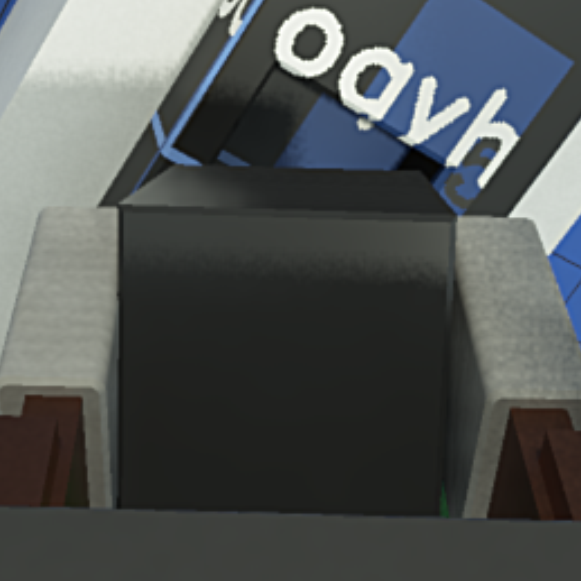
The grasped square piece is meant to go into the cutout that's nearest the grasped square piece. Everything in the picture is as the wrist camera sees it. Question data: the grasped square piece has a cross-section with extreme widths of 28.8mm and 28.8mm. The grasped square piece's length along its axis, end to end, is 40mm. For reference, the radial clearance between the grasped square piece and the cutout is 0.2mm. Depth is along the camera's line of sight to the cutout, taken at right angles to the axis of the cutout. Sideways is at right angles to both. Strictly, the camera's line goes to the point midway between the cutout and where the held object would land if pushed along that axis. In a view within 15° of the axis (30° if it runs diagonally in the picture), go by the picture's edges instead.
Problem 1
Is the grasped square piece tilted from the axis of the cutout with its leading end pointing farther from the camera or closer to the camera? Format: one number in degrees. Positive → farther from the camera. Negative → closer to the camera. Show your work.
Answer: Leading end at [292, 286]
30 mm back along its center line: [284, 346]
If it were straight, that would be at [352, 421]
The difference has a component of 87.1 px closer to the camera
At about 8.75 px/mm, that's 87.1 / 8.75 = 10.0 mm
Its back end leans asin(10.0 / 30) = 19° that way, so its leading end points farther from the camera
So: 19

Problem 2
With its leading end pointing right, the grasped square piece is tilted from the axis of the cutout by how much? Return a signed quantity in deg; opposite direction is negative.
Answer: 5

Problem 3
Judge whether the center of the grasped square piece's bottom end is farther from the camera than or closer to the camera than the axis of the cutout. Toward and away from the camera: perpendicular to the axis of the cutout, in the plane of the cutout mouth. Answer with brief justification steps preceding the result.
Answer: Leading end at [292, 286], cutout at [307, 205]
Gap along the axis ≈ 25.9 mm
Pushed straight in, it lands at [256, 205]
Its miss has a component of 23.0 px closer to the camera
Scale that way ≈ 6.47 px/mm
Offset = 23.0 / 6.47 = 3.6 mm
So: closer

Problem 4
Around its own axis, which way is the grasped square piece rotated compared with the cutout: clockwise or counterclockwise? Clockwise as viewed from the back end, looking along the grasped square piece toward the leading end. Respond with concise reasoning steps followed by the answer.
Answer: Across its leading end, its midline runs from [178, 282] to [408, 290]
Matched to the cutout, that would run from [195, 225] to [389, 347]
So it's rolled about 31° counterclockwise
So: counterclockwise

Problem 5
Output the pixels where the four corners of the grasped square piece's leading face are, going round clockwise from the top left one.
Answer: [180, 168], [414, 175], [402, 402], [177, 392]

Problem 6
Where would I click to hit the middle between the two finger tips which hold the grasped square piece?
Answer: [282, 293]

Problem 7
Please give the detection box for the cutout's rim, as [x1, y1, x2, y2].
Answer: [165, 67, 448, 330]

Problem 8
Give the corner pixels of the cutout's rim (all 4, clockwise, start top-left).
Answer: [278, 67], [448, 168], [332, 330], [165, 243]

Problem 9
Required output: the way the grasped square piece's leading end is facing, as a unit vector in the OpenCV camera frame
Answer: [0.09, -0.17, 0.98]
